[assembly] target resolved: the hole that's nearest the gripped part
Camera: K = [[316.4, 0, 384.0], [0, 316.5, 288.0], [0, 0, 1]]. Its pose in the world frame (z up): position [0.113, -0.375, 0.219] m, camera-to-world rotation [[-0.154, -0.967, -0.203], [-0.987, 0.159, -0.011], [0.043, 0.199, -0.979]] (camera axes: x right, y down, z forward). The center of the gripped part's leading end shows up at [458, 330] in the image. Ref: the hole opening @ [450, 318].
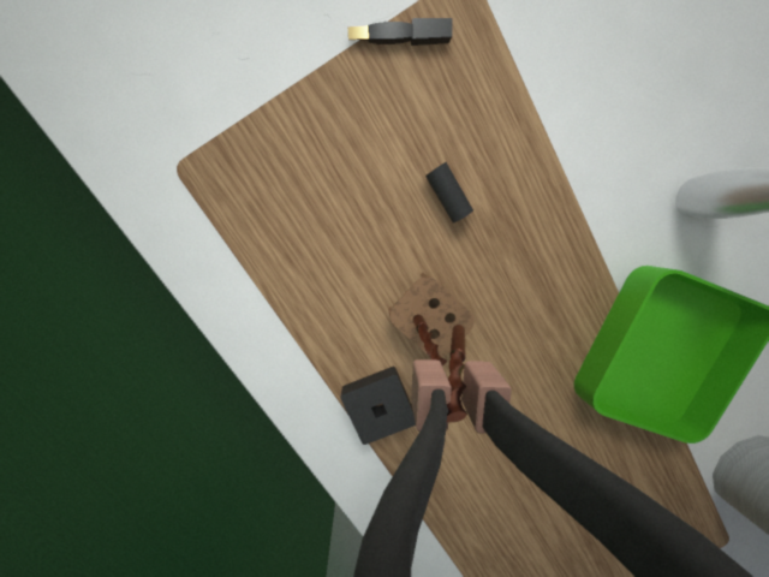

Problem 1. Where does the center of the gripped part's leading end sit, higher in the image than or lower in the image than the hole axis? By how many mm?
0.3 mm higher
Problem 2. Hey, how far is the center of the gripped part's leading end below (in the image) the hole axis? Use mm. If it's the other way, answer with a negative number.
-0.3
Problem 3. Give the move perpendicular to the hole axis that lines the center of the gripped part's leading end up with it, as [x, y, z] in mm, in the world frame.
[-0.5, -1.1, 0.0]
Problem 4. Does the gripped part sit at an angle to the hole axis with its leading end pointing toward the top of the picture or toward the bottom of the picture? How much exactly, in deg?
1 deg down
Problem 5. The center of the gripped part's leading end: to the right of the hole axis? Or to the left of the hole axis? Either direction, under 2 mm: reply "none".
none
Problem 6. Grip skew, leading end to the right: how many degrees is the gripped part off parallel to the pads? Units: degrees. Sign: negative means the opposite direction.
14
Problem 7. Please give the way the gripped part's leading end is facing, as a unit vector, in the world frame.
[-0.05, -0.27, -0.96]
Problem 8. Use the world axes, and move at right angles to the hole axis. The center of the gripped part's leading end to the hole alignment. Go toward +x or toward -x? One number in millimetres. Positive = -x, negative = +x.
0.5
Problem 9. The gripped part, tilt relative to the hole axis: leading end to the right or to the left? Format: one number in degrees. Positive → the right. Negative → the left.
16
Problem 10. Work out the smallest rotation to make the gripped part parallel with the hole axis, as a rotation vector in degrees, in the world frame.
[16, -3, 0]
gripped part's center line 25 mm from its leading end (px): [458, 345]
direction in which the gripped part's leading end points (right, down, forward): [0.23, -0.18, 0.95]
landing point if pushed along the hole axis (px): [448, 317]
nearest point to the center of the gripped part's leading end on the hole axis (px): [460, 330]
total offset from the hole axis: 1.2 mm
